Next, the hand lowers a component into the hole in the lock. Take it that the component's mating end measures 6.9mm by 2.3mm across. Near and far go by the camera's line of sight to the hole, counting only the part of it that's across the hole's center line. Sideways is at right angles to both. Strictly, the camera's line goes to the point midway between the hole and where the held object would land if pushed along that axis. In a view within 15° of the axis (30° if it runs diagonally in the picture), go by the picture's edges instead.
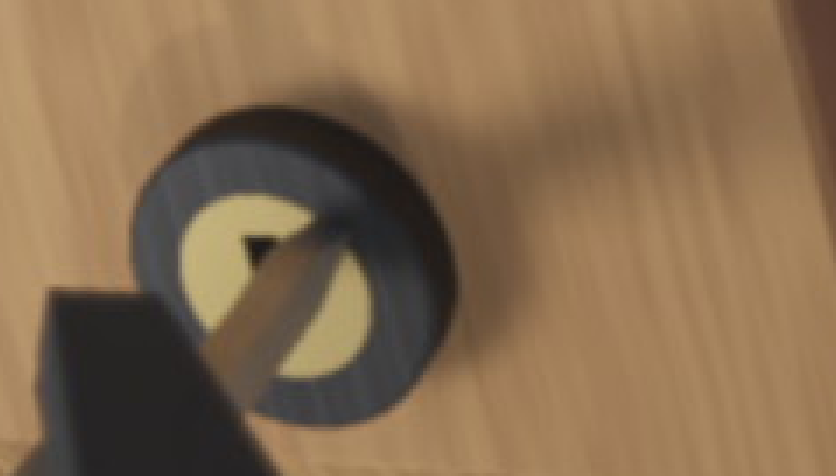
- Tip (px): (329, 236)
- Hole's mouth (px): (273, 286)
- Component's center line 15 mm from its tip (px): (241, 354)

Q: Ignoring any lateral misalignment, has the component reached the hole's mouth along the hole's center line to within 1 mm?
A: Yes
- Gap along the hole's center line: 0.2 mm
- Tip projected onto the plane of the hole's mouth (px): (330, 235)

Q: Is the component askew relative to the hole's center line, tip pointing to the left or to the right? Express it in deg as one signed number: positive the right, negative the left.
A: 0

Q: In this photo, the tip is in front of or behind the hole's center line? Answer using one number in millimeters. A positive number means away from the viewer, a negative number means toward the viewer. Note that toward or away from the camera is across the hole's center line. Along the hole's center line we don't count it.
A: -6.0

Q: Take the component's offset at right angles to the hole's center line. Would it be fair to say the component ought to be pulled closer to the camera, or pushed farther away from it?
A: pushed

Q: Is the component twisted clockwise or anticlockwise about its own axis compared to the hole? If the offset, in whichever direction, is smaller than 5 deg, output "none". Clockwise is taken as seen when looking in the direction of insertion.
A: Clockwise

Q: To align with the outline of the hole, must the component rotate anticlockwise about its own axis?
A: Yes
